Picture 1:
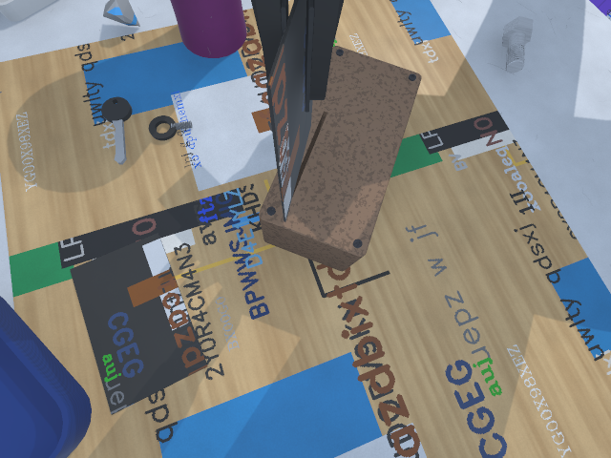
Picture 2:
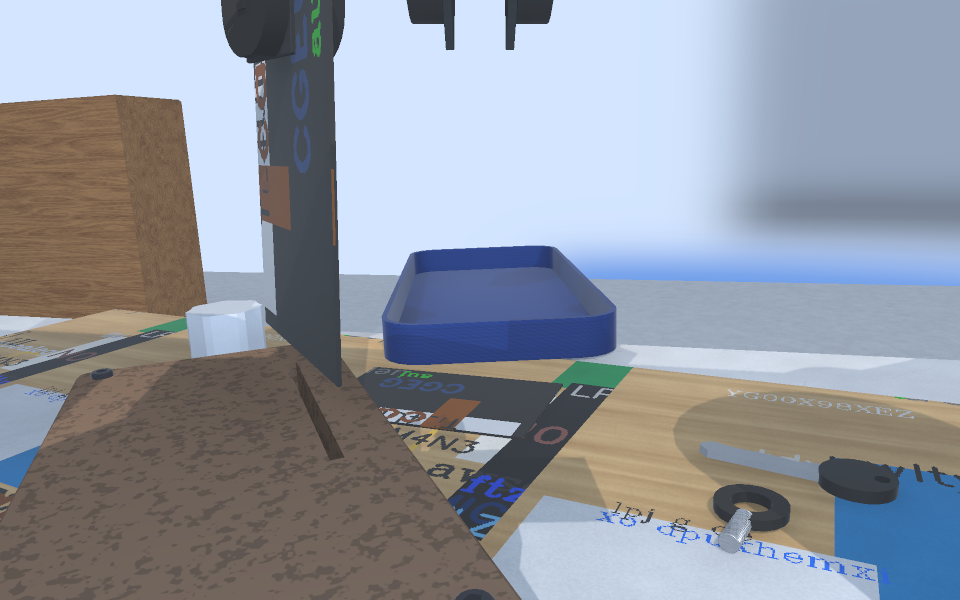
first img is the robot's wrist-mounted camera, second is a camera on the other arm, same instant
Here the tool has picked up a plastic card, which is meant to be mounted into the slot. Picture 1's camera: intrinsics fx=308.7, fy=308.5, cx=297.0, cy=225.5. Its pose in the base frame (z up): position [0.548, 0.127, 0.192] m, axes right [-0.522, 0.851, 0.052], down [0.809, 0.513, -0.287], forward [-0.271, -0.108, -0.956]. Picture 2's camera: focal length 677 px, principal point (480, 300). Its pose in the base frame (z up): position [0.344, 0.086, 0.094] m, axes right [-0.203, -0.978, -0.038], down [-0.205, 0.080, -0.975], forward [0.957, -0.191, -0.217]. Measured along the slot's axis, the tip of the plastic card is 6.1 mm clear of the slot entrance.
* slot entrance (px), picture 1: (308, 153)
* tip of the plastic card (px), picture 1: (298, 171)
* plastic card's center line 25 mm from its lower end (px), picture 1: (298, 142)
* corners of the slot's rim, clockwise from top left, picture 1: (323, 111), (327, 112), (291, 199), (287, 197)
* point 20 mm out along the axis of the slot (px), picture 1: (312, 130)
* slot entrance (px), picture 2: (309, 400)
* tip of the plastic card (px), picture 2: (297, 349)
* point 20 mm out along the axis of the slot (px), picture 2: (299, 298)
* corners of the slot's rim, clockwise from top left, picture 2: (285, 362), (295, 361), (344, 457), (329, 460)
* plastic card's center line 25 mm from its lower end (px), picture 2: (293, 229)
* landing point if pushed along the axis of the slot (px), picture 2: (300, 377)
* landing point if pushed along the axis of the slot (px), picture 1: (297, 177)
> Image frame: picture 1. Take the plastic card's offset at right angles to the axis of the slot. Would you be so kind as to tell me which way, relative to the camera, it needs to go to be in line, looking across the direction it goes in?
Away from the camera
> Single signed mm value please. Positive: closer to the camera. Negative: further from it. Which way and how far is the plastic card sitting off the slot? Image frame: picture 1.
14.6
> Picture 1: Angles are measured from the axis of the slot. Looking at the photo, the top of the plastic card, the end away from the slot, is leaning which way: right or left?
left
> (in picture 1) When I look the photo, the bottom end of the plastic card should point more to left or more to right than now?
left
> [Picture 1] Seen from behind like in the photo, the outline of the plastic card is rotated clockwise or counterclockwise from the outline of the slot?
counterclockwise
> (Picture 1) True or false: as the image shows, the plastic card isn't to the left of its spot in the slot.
False
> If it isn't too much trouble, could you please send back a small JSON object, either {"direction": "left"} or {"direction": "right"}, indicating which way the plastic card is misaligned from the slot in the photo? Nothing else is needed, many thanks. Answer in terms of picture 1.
{"direction": "left"}
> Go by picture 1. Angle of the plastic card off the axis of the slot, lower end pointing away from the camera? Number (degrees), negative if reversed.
-1
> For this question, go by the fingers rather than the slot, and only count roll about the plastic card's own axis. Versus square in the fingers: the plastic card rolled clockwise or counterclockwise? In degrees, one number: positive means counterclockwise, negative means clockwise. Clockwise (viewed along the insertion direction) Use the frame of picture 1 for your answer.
-13
